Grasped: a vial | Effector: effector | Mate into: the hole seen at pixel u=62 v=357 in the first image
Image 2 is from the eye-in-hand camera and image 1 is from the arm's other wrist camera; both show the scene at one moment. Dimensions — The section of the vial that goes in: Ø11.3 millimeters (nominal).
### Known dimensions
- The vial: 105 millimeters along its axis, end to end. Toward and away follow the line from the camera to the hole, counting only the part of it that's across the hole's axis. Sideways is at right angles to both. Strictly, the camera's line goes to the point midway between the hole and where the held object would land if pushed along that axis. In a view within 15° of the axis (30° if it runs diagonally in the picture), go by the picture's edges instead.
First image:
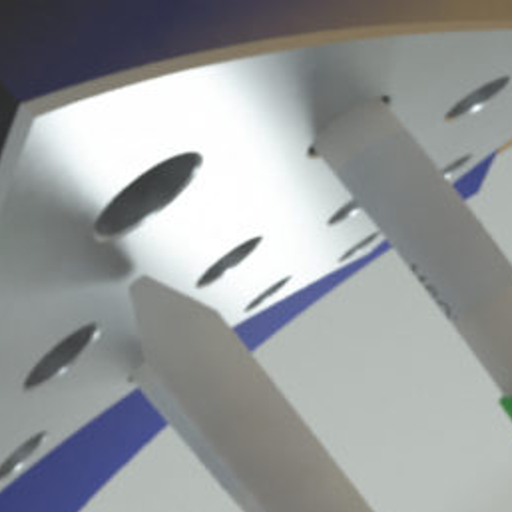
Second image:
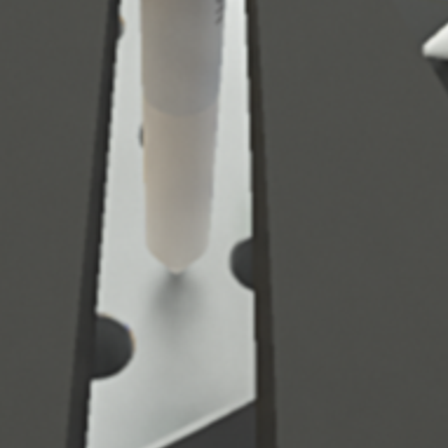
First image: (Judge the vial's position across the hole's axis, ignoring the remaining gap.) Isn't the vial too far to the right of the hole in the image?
Yes
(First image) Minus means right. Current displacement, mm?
-13.8 mm
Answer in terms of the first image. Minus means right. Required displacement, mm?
13.8 mm
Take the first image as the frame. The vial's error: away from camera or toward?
Toward the camera.
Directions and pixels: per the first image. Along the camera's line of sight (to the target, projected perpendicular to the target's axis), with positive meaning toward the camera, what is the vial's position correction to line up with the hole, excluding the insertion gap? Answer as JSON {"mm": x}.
{"mm": -8.8}
